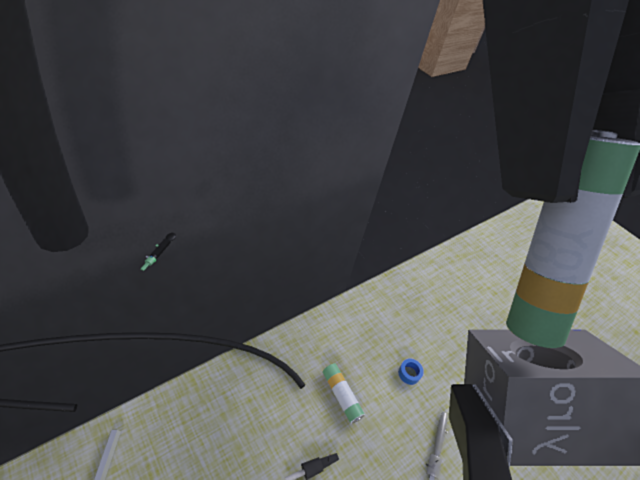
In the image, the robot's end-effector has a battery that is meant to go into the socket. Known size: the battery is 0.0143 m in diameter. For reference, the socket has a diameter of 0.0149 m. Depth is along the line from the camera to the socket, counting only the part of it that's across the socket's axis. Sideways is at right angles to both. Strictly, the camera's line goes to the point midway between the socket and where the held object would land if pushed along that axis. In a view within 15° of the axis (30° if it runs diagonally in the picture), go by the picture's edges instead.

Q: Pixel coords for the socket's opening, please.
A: (545, 352)

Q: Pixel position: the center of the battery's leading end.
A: (534, 332)

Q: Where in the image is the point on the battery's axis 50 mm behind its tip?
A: (602, 137)

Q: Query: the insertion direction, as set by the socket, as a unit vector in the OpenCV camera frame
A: [0.00, 0.98, 0.20]

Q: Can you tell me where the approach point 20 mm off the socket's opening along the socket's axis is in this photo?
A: (553, 284)

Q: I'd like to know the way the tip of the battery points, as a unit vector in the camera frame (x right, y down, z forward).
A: [-0.10, 0.93, 0.36]

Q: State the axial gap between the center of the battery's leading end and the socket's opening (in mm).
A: 9.0 mm

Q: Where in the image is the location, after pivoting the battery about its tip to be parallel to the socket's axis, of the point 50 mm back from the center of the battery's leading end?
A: (557, 134)

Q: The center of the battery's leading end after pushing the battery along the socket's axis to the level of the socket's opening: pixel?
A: (531, 363)

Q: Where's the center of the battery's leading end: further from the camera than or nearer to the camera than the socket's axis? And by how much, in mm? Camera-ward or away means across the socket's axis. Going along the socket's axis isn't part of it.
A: Nearer, 9.0 mm

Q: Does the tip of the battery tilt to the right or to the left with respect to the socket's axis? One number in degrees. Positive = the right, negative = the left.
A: -10

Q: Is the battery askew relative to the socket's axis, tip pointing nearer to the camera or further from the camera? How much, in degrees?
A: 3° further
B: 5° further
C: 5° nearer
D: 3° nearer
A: B

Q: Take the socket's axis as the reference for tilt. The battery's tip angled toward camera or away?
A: away

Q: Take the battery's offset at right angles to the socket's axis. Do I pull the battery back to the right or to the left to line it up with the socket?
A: right

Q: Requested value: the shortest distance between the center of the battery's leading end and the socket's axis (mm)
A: 9.5 mm
